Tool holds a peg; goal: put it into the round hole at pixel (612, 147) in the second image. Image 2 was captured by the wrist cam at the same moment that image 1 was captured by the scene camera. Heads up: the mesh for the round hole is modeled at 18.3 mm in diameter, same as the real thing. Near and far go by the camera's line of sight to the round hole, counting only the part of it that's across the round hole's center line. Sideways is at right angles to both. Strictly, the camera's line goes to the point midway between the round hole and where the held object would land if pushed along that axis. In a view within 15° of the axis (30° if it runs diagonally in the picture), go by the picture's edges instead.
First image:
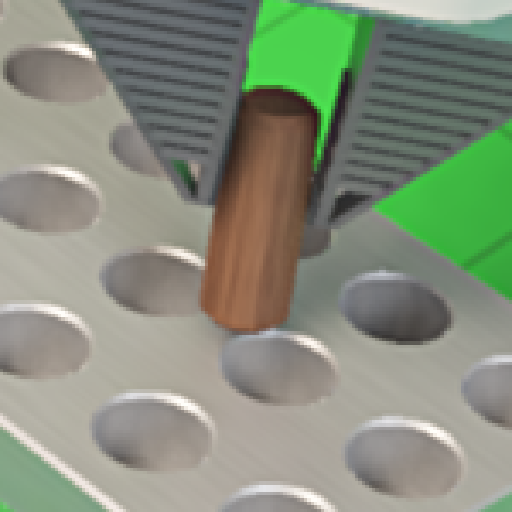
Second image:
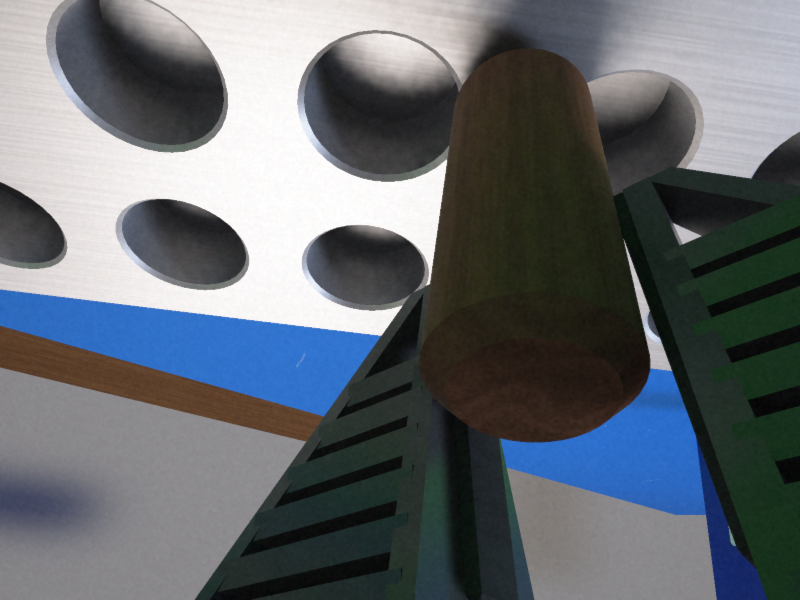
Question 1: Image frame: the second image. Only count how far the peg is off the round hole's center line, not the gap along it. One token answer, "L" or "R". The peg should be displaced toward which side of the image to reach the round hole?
R
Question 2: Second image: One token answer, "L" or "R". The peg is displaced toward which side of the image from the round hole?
L
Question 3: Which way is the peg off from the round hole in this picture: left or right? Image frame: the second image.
left
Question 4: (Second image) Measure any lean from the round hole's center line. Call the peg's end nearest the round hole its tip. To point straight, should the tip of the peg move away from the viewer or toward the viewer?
toward
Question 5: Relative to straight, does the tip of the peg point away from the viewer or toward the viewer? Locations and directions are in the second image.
away
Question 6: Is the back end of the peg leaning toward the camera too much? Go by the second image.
Yes
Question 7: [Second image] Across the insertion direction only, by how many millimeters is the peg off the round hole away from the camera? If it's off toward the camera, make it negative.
-9.2 mm
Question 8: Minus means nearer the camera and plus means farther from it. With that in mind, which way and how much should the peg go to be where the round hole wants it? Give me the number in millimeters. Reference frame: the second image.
+9.2 mm
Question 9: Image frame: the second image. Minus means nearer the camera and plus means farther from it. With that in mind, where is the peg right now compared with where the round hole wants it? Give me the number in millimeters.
-9.2 mm
